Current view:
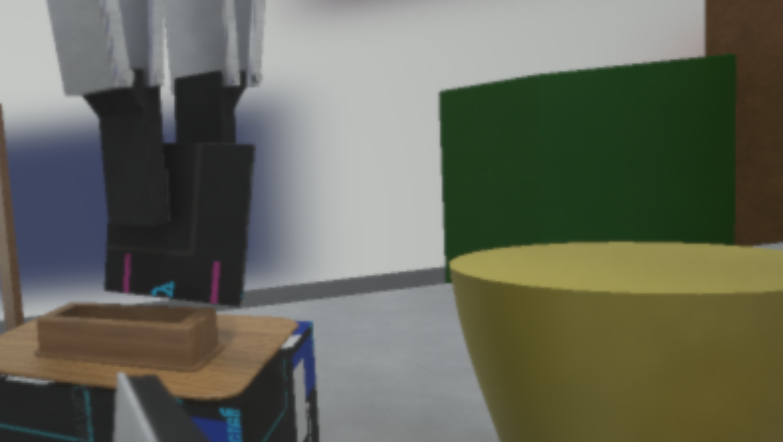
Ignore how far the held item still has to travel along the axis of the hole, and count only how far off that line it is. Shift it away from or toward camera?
Toward
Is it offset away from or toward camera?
Away
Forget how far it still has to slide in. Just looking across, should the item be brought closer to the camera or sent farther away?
closer
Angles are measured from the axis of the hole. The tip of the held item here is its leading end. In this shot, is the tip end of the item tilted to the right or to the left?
It's tilted to the left.
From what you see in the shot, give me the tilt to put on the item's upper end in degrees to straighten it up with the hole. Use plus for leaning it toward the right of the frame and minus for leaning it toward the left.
-7.8°
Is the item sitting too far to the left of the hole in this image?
No
